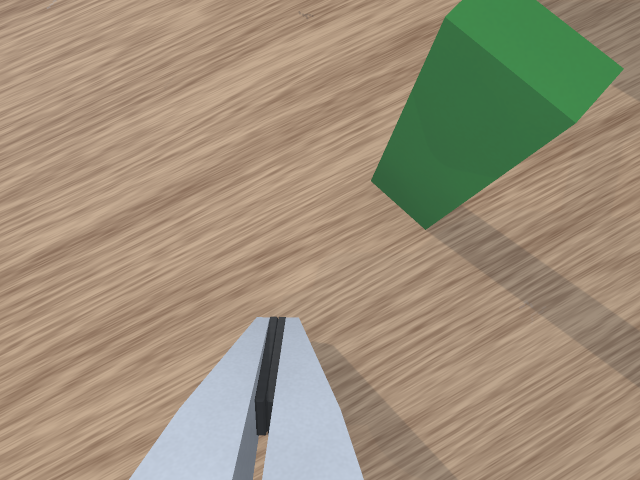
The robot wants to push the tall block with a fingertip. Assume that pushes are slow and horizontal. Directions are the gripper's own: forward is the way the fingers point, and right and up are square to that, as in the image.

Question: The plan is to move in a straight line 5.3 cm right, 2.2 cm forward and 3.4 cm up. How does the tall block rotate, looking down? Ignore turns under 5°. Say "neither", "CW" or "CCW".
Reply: CCW

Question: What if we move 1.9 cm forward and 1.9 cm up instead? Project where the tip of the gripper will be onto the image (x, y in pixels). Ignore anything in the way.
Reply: (282, 249)

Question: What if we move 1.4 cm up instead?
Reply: (278, 292)
